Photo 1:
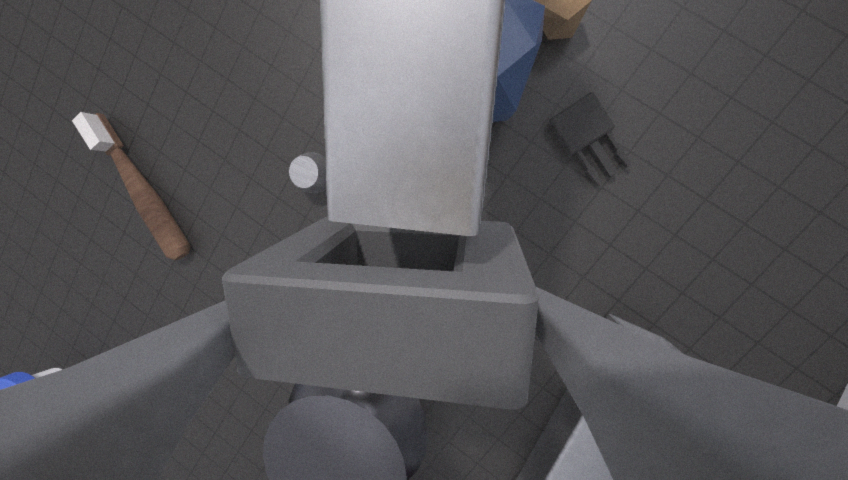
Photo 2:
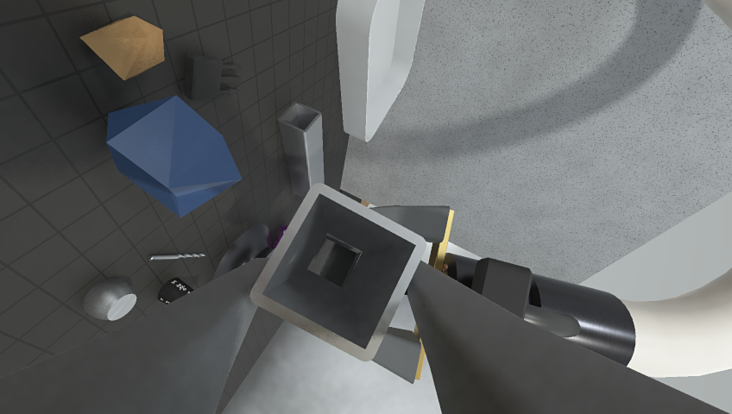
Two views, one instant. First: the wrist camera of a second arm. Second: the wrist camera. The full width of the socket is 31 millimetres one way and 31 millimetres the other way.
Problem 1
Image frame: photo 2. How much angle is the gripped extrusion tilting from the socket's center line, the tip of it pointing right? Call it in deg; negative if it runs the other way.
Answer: -3

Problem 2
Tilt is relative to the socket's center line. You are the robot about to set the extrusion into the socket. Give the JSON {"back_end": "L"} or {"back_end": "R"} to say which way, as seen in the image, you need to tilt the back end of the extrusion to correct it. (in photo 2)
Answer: {"back_end": "L"}

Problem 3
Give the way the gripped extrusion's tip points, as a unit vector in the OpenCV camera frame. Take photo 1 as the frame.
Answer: [-0.05, 0.95, 0.32]

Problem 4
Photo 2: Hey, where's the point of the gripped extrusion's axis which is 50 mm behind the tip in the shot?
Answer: [336, 261]

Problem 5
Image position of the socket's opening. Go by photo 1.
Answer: [394, 241]

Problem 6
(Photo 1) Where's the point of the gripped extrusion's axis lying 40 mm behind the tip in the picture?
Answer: [424, 7]

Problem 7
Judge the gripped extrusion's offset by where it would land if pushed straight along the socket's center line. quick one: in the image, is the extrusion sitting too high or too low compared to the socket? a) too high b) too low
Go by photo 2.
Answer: a

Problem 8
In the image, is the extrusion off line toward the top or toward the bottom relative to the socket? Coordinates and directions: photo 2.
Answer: Toward the top

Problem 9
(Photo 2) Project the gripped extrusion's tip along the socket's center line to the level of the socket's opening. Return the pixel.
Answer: [335, 259]

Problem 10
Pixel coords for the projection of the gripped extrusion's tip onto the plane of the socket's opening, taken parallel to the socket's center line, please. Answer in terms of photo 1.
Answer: [414, 248]

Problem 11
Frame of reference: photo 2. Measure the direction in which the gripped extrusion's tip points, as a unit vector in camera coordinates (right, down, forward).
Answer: [-0.09, 0.16, 0.98]

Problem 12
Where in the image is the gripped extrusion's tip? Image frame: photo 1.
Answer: [414, 210]

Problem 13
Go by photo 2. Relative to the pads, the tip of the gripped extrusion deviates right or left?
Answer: left

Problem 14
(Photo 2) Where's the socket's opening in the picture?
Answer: [325, 264]

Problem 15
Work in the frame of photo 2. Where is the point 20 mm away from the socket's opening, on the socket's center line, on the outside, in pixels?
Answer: [323, 267]

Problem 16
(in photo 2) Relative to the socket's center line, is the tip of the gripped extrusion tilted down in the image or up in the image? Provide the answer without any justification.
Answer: down

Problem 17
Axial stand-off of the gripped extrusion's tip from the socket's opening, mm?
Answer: 9.1 mm

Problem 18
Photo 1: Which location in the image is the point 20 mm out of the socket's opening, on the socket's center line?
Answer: [393, 159]

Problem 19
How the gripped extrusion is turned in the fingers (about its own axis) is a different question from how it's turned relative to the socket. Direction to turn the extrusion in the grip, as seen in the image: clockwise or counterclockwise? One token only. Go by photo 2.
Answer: counterclockwise

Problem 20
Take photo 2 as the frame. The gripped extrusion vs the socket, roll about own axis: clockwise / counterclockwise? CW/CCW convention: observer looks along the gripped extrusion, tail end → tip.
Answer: clockwise

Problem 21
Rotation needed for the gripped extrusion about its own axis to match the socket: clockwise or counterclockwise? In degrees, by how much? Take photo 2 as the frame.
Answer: counterclockwise, 3 deg

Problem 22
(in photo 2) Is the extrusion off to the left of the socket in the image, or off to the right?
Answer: It's off to the right.

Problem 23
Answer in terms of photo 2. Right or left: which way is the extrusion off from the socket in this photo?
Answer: It's off to the right.

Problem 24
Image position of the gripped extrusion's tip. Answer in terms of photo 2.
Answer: [335, 260]

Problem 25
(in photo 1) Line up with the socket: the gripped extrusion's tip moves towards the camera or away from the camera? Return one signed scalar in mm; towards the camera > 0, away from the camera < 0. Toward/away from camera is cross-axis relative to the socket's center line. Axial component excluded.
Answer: -5.5

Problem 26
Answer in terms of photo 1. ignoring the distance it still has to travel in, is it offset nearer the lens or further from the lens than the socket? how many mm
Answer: nearer the lens, 5.5 mm
